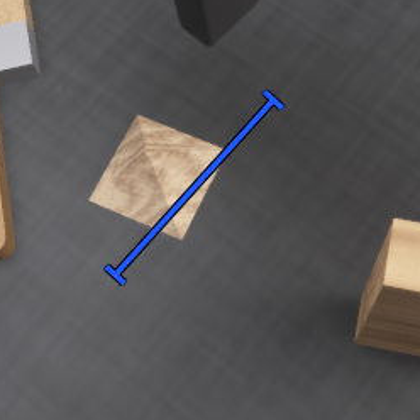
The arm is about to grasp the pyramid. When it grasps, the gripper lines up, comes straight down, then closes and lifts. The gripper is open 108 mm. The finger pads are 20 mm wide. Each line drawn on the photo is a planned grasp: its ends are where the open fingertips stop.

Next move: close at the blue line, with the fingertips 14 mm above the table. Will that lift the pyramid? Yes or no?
No
